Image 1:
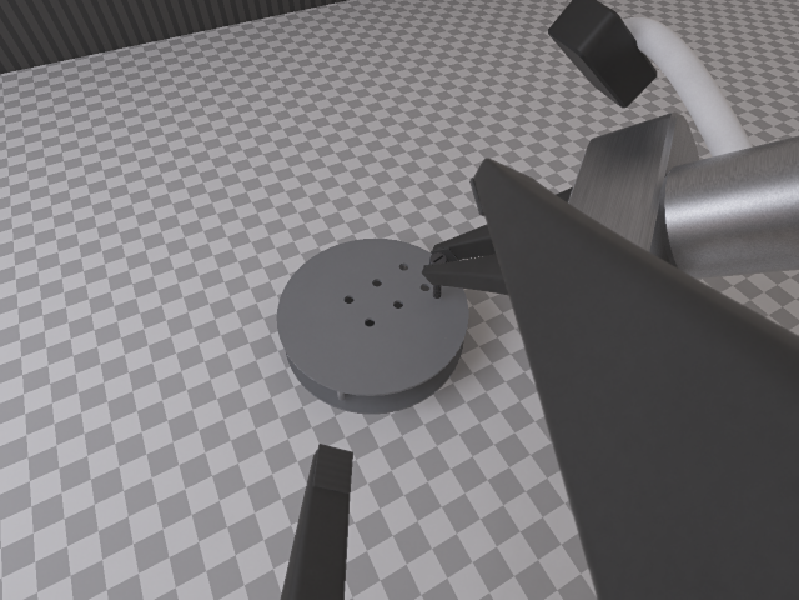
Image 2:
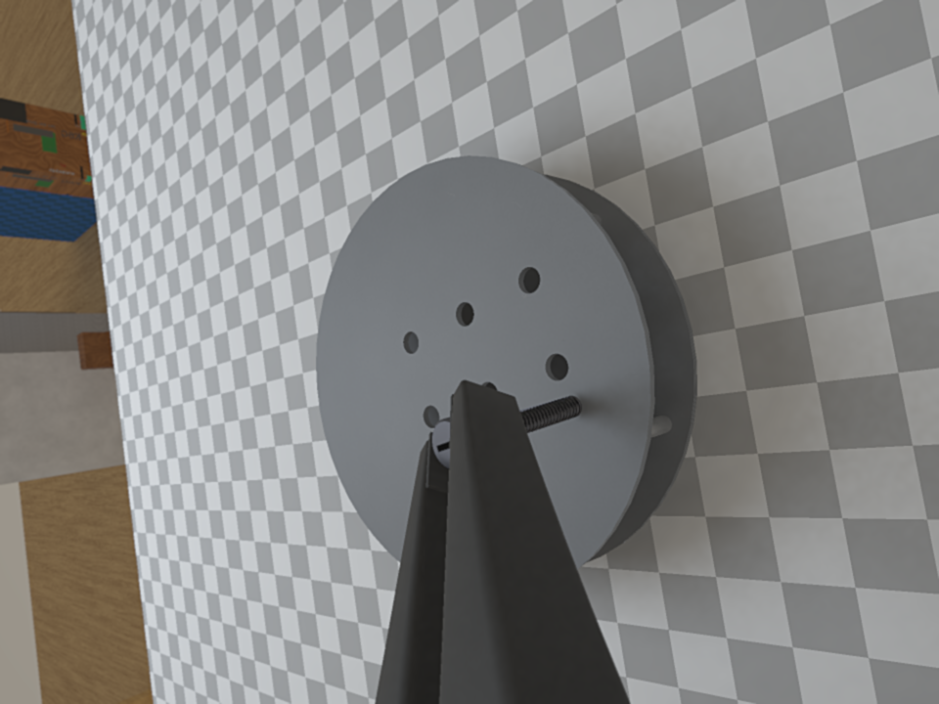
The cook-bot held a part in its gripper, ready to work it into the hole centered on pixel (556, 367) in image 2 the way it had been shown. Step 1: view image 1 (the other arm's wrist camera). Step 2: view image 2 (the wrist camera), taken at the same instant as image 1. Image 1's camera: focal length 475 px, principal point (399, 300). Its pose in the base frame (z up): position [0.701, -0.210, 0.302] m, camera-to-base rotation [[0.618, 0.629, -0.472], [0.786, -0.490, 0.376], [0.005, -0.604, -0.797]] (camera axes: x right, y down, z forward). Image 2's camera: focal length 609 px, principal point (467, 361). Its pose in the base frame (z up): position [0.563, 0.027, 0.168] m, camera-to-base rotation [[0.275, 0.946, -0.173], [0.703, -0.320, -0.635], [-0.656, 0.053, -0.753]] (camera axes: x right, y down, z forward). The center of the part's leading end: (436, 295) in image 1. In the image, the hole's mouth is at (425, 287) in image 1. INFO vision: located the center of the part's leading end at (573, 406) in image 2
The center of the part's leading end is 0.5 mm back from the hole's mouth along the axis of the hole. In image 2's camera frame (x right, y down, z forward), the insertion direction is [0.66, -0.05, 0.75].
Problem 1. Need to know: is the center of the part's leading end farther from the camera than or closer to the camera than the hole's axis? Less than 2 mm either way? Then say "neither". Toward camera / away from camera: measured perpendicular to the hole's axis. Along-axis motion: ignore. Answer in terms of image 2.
closer

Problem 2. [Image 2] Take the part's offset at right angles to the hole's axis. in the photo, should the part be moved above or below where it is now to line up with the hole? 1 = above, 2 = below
1

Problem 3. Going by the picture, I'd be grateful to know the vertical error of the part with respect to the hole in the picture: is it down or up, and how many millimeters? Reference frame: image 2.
Down, 10.8 mm

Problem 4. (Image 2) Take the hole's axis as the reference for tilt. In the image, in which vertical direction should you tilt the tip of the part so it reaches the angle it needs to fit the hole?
Down

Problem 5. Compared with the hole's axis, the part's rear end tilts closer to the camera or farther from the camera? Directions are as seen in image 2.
farther

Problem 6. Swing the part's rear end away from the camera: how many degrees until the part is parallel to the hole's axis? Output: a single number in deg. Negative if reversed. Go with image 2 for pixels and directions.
-5
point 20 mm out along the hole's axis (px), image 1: (426, 269)
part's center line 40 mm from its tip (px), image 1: (438, 263)
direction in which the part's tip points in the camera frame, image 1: [0.04, 0.52, 0.85]
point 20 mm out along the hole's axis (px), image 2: (511, 372)
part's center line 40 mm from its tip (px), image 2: (464, 440)
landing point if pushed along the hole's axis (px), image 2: (574, 406)
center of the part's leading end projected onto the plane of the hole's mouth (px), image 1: (436, 296)
